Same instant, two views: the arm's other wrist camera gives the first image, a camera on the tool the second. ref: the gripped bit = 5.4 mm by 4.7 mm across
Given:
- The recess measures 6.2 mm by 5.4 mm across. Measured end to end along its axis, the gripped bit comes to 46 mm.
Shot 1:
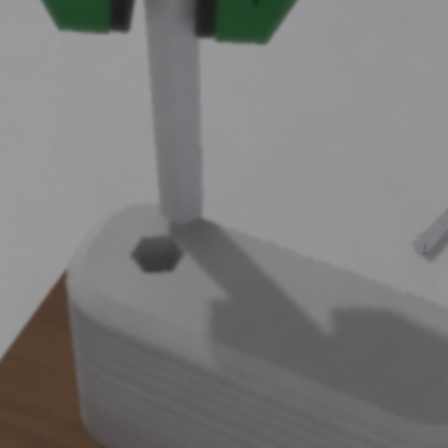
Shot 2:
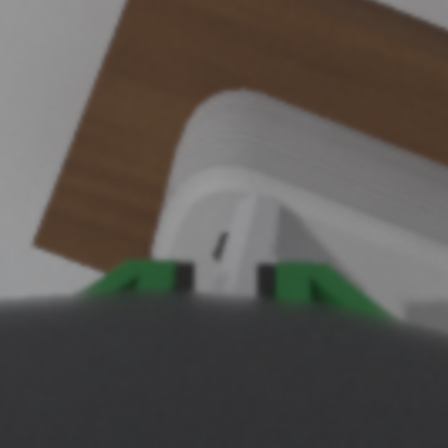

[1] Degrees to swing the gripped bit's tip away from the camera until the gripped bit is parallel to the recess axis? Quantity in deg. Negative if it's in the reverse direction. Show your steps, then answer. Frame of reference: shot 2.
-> If it were straight, the gripped bit would be seen about 23° from end-on
It's seen about 23° from end-on
Its tail end leans 23 - 23 = 0°
Final answer: 0

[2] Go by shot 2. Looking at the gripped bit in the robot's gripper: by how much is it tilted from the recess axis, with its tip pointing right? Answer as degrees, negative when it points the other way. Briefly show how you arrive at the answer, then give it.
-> Tip at (258, 213)
20 mm back along its center line: (239, 288)
If it were straight, that would be at (251, 289)
The difference has a component of 12.0 px left
At about 9.9 px/mm, that's 12.0 / 9.9 = 1.2 mm
Its tail end leans asin(1.2 / 20) = 3° that way, so its tip points right
Final answer: 3

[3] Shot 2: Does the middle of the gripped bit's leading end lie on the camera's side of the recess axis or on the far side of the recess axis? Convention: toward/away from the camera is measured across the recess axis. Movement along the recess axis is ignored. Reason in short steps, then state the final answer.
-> Shot 2: tip at (258, 213), recess at (238, 252)
Shot 1: tip at (182, 209), recess at (157, 254)
Let g be the gap along the axis, d the offset away from shot 2's camera, and s the offset to the right in shot 2
s ≈ 1.8 mm
In shot 2 it looks -4.7 mm out along the axis: 0.41 g + 0.91 d - 0.01 s = -4.7
In shot 1 it looks 5.1 mm out along the axis: 0.65 g - 0.74 d - 0.14 s = 5.1
Solving: g = 1.6 mm, d = -5.9 mm
Final answer: Camera's side

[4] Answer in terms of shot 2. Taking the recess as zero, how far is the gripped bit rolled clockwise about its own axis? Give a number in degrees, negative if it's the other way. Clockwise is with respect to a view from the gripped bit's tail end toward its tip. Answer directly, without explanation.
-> -22
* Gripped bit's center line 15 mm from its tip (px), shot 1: (176, 105)
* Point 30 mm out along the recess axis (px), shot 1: (158, 28)
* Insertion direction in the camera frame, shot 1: [0.02, 0.57, 0.82]
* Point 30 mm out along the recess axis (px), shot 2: (223, 379)
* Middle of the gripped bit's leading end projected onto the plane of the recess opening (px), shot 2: (259, 207)
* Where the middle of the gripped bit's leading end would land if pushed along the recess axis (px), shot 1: (181, 218)

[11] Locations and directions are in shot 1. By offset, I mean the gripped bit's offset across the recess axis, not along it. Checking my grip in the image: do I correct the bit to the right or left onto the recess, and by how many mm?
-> Left, 2.7 mm

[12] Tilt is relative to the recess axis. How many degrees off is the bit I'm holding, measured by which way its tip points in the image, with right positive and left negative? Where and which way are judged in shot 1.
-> 3°

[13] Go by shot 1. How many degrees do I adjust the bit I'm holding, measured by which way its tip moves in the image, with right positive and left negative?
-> -3°
